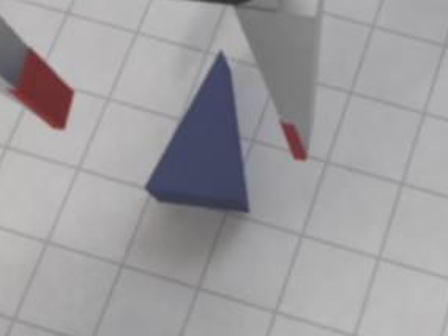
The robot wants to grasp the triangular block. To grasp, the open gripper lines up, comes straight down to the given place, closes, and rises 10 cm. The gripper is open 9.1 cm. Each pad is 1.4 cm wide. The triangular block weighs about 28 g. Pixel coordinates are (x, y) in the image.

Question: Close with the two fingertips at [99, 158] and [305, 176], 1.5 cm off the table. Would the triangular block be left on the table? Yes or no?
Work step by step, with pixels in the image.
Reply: Way in: clear.
The fingers overlap it by 0.7 cm from their tips.
Width at the pads: 3.7 cm
Once gripped, the pads press on it about 15° from head-on.
Weight: about 28 g
Center of mass: [207, 152], 0.9 cm horizontally from the middle of where it's gripped
The pads can hold that.
Answer: No
